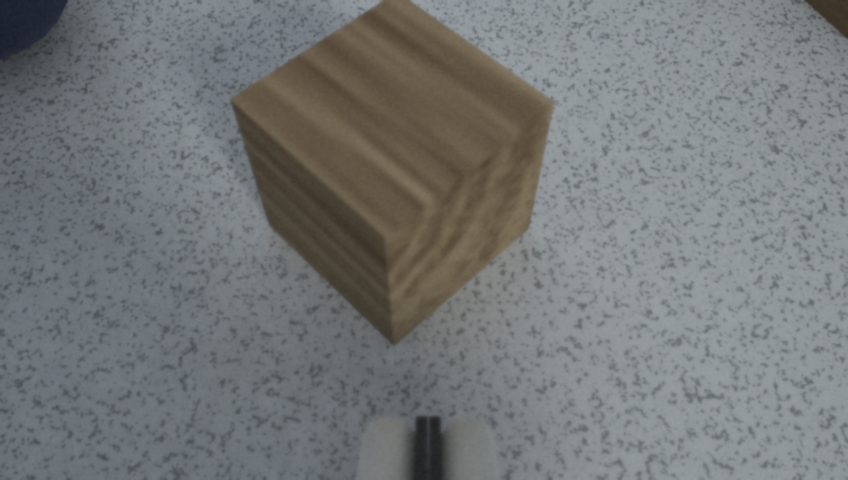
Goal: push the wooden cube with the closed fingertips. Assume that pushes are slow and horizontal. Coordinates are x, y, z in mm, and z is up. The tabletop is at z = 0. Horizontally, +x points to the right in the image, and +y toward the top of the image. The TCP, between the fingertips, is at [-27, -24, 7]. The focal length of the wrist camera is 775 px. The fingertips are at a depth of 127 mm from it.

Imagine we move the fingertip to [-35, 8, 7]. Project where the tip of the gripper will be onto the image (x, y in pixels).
[384, 293]

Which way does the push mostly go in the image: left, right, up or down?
up

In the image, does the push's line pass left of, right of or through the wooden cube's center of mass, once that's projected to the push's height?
Left of it

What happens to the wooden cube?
It slides, and turns clockwise by about 10° (seen from above).

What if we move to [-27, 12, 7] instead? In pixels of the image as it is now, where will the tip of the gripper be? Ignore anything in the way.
[427, 274]
